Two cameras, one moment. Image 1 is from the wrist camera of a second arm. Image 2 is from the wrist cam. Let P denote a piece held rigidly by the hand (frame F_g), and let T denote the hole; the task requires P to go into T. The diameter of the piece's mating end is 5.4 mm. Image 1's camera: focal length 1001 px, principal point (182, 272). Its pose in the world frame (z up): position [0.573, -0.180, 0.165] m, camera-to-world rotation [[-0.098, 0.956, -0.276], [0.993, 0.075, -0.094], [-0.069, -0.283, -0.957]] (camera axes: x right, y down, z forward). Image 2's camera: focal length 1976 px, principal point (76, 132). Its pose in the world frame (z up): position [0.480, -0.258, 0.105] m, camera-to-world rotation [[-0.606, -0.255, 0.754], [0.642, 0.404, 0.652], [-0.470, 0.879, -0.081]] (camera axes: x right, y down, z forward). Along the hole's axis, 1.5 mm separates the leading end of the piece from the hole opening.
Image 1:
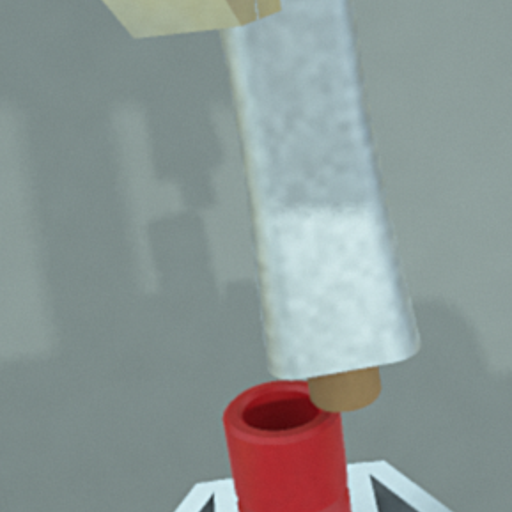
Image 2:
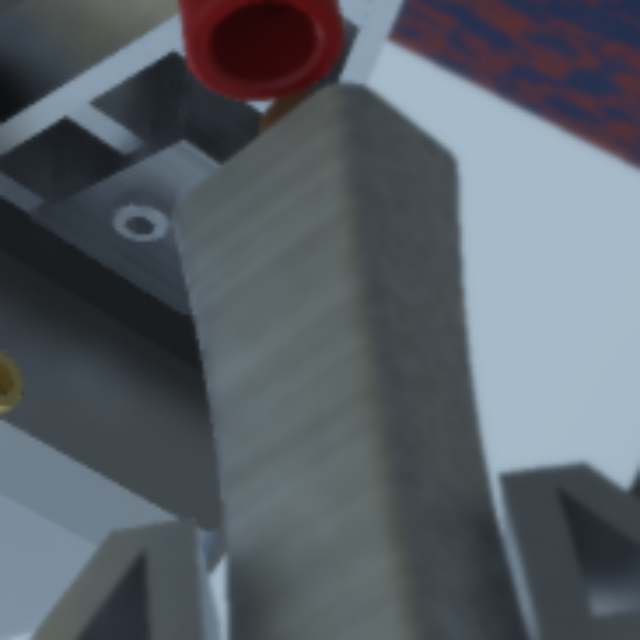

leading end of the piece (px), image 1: (346, 393)
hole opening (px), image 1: (280, 407)
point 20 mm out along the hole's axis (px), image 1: (246, 167)
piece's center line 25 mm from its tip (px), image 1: (292, 73)
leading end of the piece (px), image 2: (304, 124)
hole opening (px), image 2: (264, 45)
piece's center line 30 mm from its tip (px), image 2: (358, 531)
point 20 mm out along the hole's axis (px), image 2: (304, 300)
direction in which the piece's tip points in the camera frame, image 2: [0.00, -0.65, 0.76]
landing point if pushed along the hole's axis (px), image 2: (301, 106)
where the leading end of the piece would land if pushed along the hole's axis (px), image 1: (348, 411)
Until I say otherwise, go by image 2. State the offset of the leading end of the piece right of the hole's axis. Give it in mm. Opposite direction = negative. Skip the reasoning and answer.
+1.5
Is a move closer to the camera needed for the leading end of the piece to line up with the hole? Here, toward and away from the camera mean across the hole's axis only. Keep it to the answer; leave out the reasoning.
yes
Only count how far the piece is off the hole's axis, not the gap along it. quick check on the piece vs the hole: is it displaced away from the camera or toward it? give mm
away from the camera, 5.2 mm
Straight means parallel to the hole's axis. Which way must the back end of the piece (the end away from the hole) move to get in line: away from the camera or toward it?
Away from the camera
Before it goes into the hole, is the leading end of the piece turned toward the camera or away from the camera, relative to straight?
away
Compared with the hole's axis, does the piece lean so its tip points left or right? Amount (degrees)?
right, 1 degree
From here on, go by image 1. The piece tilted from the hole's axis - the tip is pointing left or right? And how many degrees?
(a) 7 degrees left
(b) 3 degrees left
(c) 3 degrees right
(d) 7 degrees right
c
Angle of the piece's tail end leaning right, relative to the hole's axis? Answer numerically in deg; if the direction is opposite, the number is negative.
-3
